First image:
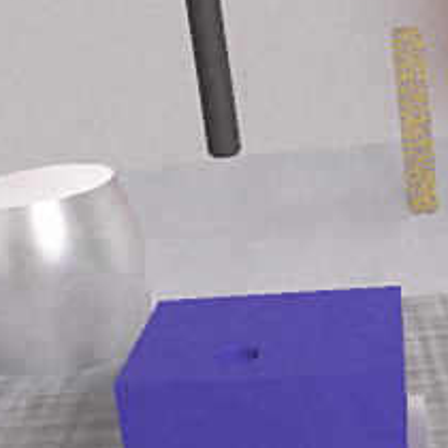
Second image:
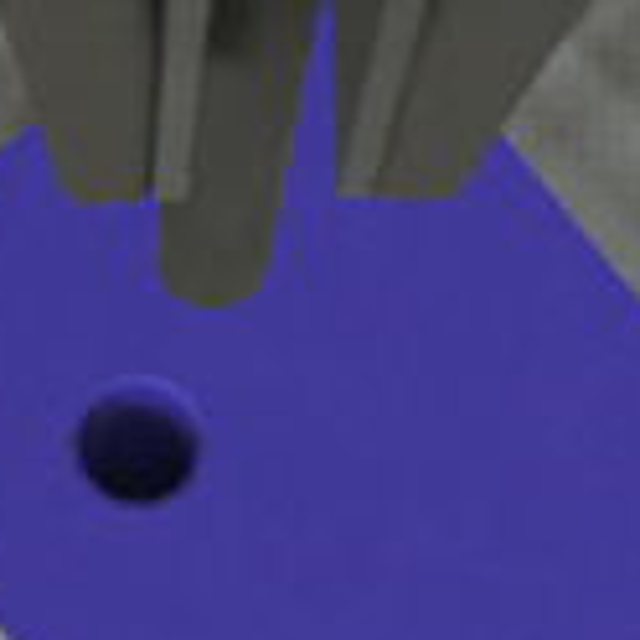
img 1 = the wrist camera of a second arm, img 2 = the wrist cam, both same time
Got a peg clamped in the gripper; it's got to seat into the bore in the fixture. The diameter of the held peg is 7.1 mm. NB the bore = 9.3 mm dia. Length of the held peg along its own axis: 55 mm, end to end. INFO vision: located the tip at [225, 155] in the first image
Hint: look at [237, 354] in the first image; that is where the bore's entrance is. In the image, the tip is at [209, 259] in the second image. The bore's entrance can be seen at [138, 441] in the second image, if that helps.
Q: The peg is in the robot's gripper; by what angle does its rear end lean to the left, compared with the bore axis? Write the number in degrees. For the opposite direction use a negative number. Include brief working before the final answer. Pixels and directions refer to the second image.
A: Tip at [209, 259]
30 mm back along its center line: [237, 70]
If it were straight, that would be at [237, 70]
The difference has a component of 0.0 px to the left
At about 19.3 px/mm, that's 0.0 / 19.3 = 0.0 mm
Its rear end leans asin(0.0 / 30) = 0° that way
Answer: 0
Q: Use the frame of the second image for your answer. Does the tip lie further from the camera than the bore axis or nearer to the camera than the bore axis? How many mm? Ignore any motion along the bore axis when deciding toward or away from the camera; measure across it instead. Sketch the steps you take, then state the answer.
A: The second image: tip at [209, 259], bore at [138, 441]
The first image: tip at [225, 155], bore at [237, 354]
Let g be the gap along the axis, d the offset away from the second image's camera, and s the offset to the right in the second image
s ≈ 3.4 mm
In the second image it looks 11.5 mm out along the axis: 0.27 g + 0.96 d - 0.03 s = 11.5
In the first image it looks 41.4 mm out along the axis: 0.92 g + 0.31 d + 0.23 s = 41.4
Solving: g = 44.3 mm, d = -0.4 mm
Answer: nearer, 0.4 mm
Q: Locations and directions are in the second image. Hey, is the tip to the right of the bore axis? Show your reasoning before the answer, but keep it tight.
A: Tip at [209, 259], bore at [138, 441]
Gap along the axis ≈ 44.0 mm
Pushed straight in, it lands at [182, 448]
Its miss has a component of 44.7 px to the right
Scale that way ≈ 13.17 px/mm
Offset = 44.7 / 13.17 = 3.4 mm
Answer: yes
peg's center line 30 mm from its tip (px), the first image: [204, 13]
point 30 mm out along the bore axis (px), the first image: [220, 223]
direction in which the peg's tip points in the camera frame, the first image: [0.17, 0.92, 0.35]
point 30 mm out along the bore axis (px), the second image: [149, 320]
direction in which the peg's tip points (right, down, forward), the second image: [-0.01, 0.26, 0.97]
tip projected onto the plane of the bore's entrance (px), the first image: [249, 349]
